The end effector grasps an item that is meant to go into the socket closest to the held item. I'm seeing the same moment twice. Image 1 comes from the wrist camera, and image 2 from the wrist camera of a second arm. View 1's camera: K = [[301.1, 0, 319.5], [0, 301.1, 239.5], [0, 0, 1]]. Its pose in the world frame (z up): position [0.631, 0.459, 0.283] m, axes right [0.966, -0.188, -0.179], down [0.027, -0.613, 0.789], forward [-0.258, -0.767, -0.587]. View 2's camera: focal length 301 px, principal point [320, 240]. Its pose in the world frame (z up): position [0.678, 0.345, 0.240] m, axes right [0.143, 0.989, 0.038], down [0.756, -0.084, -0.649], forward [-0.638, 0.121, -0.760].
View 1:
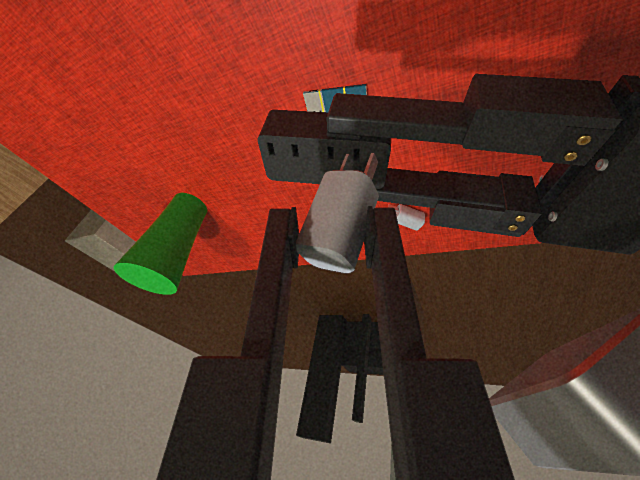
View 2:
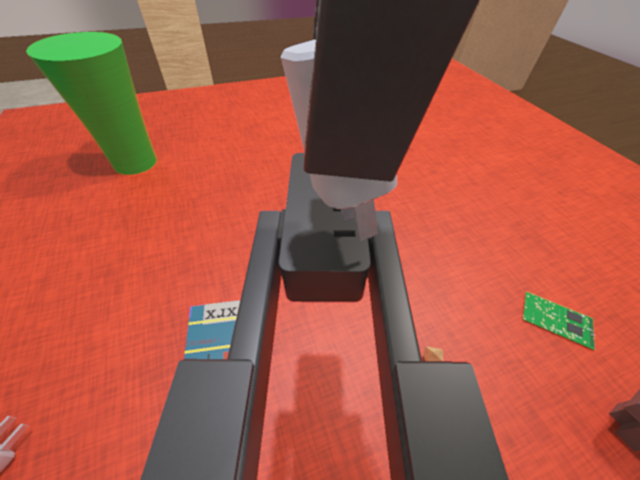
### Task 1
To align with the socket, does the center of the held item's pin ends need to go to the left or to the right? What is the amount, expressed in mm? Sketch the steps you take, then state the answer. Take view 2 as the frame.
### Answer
Tip at [359, 227], socket at [343, 220]
Gap along the axis ≈ 6.9 mm
Pushed straight in, it lands at [357, 240]
Its miss has a component of 16.1 px to the right
Scale that way ≈ 2.75 px/mm
Offset = 16.1 / 2.75 = 5.9 mm
=> Left, 5.9 mm
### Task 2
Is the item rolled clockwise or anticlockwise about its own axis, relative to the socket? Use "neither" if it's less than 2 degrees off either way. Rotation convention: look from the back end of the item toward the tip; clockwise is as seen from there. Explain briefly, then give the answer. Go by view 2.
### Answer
Across its tip, its midline runs from [351, 230] to [368, 224]
Matched to the socket, that would run from [350, 228] to [369, 225]
So it's rolled about 22° anticlockwise
=> Anticlockwise
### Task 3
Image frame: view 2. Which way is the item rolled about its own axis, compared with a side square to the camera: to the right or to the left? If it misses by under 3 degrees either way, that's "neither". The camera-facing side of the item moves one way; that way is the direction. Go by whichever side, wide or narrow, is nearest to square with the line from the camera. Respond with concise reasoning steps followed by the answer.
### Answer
Across its tip, its midline runs from [351, 230] to [368, 224]
Square to the camera, that would run from [350, 228] to [369, 225]
So it's rolled about 21° to the right
=> Right
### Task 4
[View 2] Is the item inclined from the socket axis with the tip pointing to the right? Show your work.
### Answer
Tip at [359, 227]
10 mm back along its center line: [355, 202]
If it were straight, that would be at [362, 205]
The difference has a component of 7.0 px to the left
At about 3.21 px/mm, that's 7.0 / 3.21 = 2.2 mm
Its back end leans asin(2.2 / 10) = 13° that way, so its tip points to the right
=> Yes
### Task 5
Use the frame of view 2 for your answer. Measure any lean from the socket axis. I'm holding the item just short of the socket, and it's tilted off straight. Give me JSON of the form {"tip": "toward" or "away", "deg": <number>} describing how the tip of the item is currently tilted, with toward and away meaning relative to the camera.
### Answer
{"tip": "toward", "deg": 10}
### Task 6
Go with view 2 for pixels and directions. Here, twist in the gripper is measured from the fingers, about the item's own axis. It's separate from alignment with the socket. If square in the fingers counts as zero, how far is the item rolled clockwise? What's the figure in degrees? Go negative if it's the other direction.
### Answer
-25
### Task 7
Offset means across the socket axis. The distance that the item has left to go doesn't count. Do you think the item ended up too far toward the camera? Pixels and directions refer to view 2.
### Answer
Yes
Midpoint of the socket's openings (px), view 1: [343, 154]
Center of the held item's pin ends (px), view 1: [362, 157]
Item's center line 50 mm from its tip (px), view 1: [326, 252]
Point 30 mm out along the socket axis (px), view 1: [335, 199]
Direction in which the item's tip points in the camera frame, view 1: [0.34, -0.87, 0.34]
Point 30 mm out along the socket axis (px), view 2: [348, 151]
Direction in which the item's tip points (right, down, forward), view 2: [0.20, 0.77, 0.61]
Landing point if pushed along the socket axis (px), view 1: [363, 147]
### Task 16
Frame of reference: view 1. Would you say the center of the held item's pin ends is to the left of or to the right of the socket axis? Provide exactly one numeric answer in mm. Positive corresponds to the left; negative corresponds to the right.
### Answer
-9.2
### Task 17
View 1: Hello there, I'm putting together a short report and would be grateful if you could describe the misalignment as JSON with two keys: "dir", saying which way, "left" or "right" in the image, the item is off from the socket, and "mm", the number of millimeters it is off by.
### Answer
{"dir": "right", "mm": 9.2}
